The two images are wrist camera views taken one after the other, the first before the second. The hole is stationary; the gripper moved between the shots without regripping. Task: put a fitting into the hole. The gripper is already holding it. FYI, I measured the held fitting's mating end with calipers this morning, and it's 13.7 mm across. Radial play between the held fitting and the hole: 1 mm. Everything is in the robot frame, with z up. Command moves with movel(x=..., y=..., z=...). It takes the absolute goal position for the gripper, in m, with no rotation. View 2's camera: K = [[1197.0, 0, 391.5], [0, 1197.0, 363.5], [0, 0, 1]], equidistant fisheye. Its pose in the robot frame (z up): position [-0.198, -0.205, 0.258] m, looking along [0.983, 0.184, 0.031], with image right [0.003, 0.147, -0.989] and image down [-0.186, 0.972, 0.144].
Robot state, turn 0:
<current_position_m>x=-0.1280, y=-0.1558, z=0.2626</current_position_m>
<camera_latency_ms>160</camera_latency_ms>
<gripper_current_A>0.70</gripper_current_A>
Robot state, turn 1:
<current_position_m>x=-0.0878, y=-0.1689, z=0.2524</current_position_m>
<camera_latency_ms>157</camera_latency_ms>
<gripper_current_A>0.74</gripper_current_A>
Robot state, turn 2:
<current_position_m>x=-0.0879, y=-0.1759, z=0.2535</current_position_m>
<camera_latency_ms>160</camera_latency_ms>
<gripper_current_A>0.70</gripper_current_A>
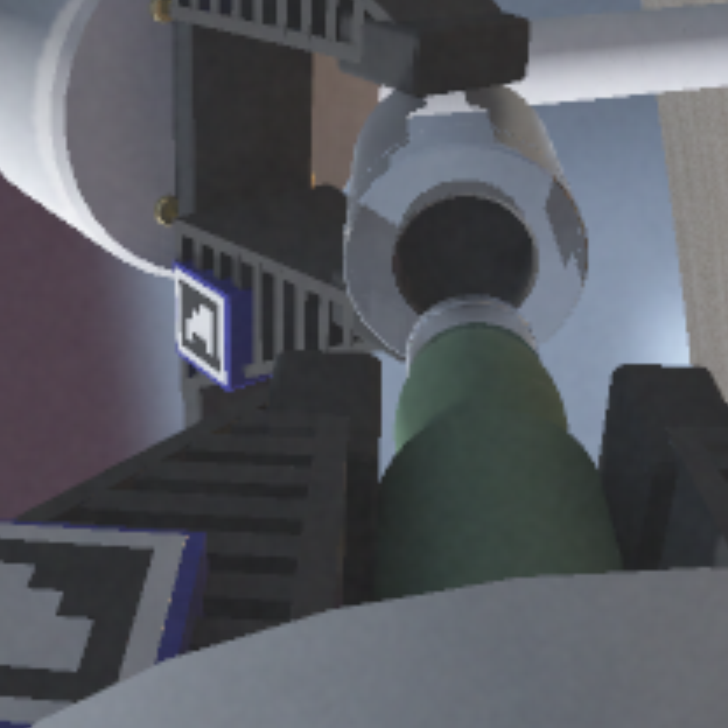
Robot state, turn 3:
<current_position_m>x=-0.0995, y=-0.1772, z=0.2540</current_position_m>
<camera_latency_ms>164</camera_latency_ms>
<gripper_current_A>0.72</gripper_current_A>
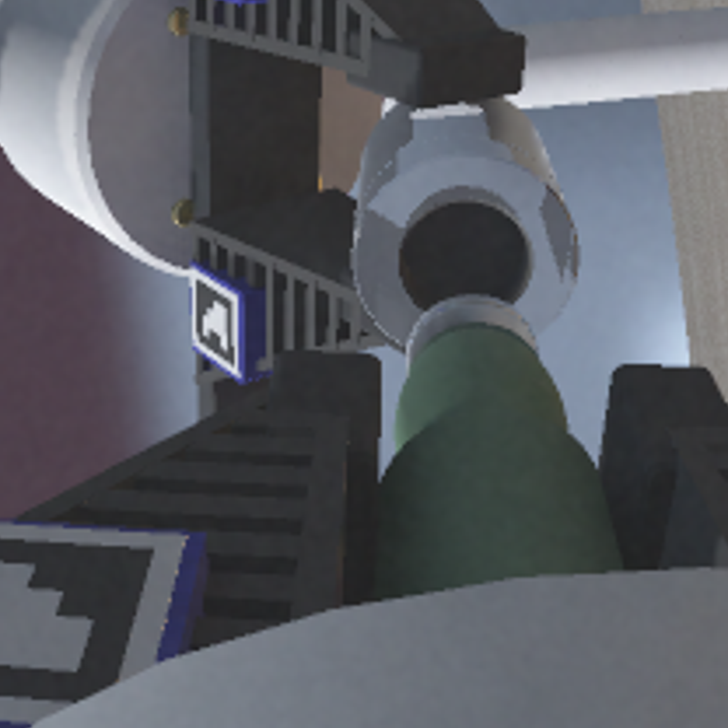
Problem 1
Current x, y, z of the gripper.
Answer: x=-0.0995, y=-0.1772, z=0.2540
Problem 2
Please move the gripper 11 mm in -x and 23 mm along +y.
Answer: movel(x=-0.1105, y=-0.1542, z=0.2540)
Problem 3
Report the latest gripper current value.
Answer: 0.72 A
